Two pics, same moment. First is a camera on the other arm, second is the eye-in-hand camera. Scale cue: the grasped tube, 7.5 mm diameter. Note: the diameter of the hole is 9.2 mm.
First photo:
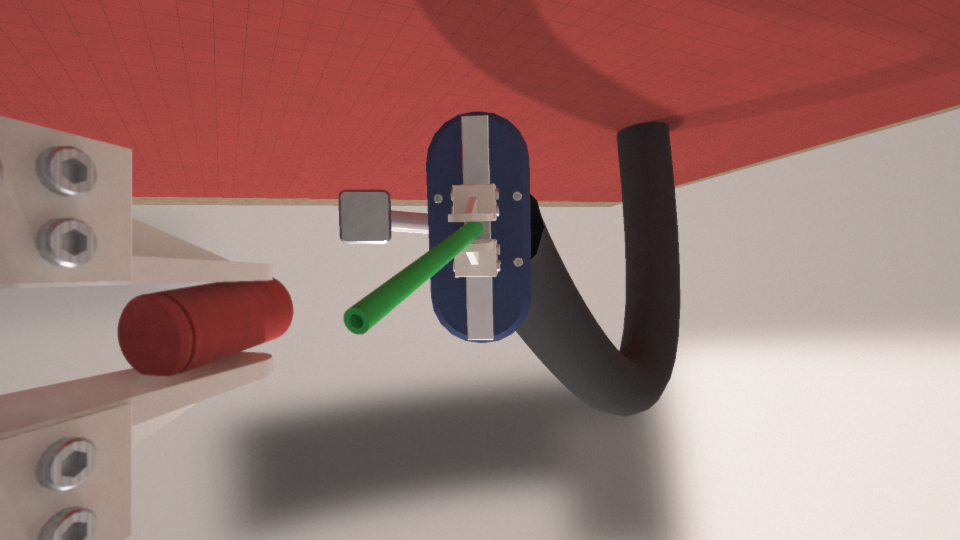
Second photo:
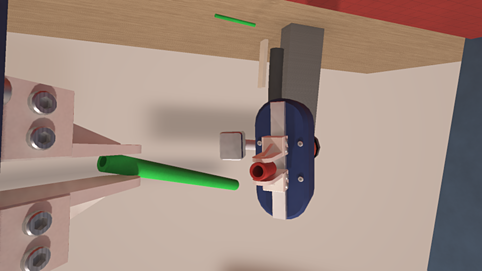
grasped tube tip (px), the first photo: [356, 321]
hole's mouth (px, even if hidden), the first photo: [265, 307]
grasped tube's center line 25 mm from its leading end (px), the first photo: [401, 286]
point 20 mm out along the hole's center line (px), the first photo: [320, 293]
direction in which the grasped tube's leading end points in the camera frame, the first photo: [-0.31, 0.33, -0.89]
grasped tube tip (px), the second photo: [234, 184]
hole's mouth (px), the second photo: [257, 171]
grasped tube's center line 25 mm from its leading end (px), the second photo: [213, 181]
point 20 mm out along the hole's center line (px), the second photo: [246, 174]
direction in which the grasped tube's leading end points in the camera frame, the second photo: [0.48, 0.26, 0.84]
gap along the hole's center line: 22.6 mm
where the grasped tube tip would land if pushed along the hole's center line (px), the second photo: [247, 180]
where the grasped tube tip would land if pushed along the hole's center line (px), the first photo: [302, 343]
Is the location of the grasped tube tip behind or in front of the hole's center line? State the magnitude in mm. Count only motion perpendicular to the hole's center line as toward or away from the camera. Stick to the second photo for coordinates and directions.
10.3 mm behind
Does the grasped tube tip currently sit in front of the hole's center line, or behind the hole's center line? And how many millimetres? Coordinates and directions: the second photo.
10.3 mm behind
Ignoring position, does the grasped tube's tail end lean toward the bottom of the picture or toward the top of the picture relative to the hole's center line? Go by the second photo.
up
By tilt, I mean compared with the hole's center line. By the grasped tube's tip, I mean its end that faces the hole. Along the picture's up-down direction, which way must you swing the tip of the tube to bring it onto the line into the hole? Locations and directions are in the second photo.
Upward
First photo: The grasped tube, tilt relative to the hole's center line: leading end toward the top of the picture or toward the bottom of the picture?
down
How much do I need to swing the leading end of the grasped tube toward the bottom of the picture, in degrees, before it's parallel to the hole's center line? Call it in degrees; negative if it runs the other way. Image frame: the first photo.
-11
